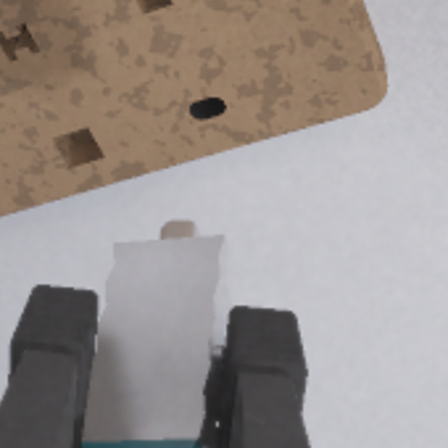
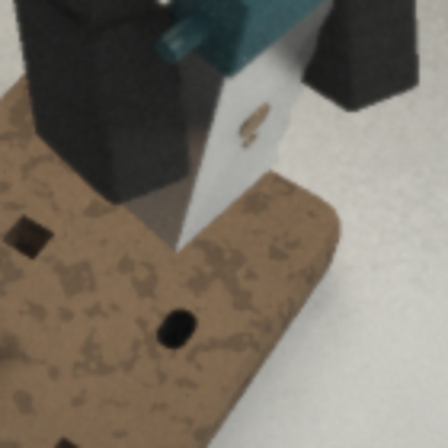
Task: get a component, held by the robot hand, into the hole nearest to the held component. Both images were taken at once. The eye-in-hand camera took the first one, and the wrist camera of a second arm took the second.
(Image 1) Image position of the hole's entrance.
(207, 108)
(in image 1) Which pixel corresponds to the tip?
(180, 226)
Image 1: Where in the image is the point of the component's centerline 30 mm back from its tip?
(152, 413)
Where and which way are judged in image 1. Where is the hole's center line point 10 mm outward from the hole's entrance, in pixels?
(203, 148)
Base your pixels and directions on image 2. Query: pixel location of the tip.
(190, 209)
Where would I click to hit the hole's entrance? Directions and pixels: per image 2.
(176, 329)
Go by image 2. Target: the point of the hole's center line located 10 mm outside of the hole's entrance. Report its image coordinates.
(186, 283)
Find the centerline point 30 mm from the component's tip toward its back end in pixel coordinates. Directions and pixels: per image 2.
(237, 46)
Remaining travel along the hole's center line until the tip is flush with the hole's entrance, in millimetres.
26.8 mm
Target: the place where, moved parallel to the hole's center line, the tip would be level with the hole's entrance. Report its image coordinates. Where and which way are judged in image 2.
(164, 339)
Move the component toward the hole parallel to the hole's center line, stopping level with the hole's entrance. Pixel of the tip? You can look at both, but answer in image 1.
(194, 110)
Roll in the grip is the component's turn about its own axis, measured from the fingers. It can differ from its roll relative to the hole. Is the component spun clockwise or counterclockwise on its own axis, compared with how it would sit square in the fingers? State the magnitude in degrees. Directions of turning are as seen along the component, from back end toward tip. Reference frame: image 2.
Counterclockwise, 17.8 degrees
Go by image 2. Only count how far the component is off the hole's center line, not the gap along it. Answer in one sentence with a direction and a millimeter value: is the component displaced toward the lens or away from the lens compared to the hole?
It is displaced 1.7 mm toward the lens.
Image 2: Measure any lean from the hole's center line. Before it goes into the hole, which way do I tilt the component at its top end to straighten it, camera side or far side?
Far side
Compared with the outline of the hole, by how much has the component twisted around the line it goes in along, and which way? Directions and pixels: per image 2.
Clockwise, 10.7°.
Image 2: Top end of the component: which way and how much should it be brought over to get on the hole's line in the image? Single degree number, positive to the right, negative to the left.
-2.3°
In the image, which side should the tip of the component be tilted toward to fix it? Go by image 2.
Right
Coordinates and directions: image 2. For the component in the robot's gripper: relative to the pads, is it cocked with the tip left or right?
Right
